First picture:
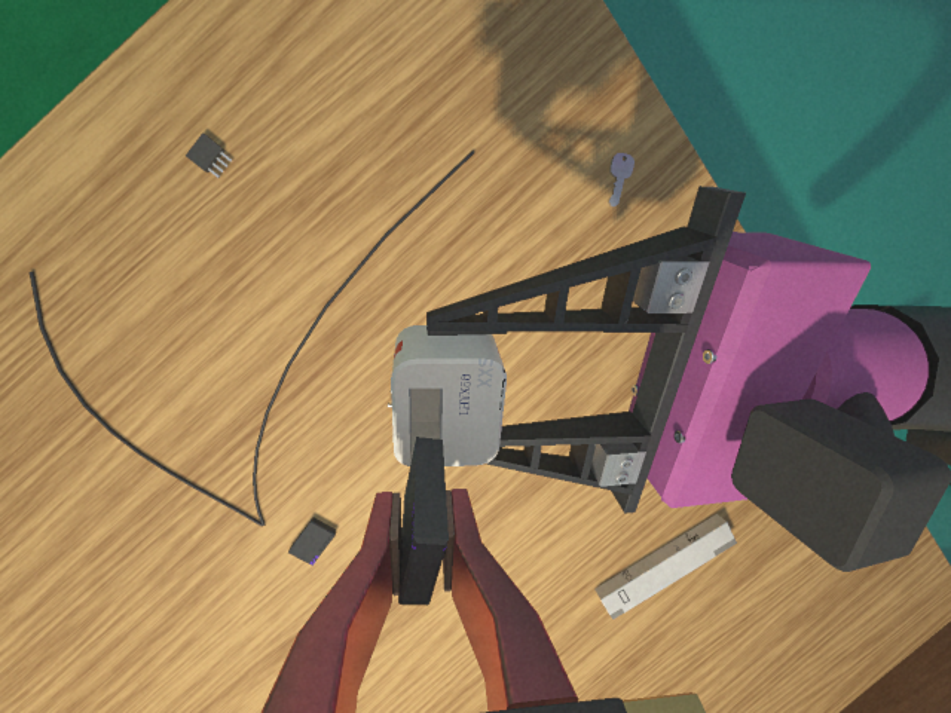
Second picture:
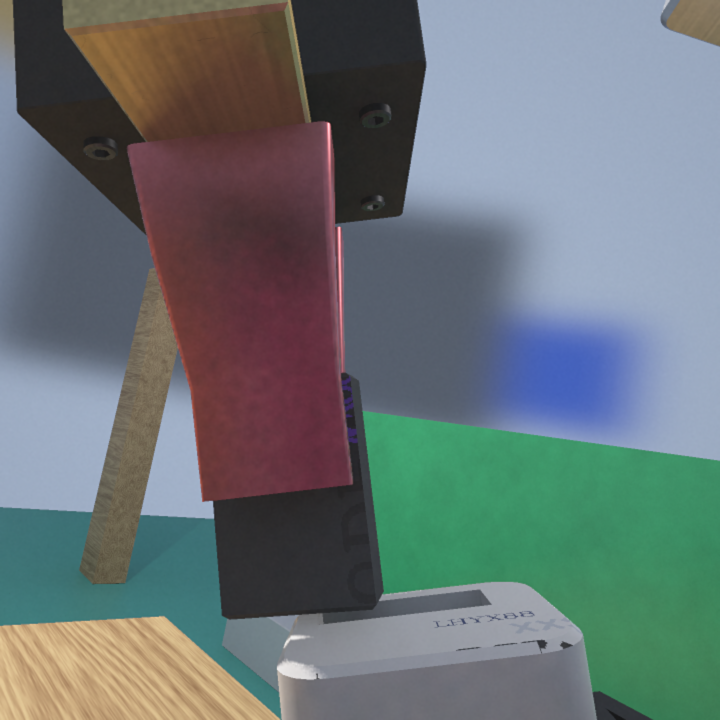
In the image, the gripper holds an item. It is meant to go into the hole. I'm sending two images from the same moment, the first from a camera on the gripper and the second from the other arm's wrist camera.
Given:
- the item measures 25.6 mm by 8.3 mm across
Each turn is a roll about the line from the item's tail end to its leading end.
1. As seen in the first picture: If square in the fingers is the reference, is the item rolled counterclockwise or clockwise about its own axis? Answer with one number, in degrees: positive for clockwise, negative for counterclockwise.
10
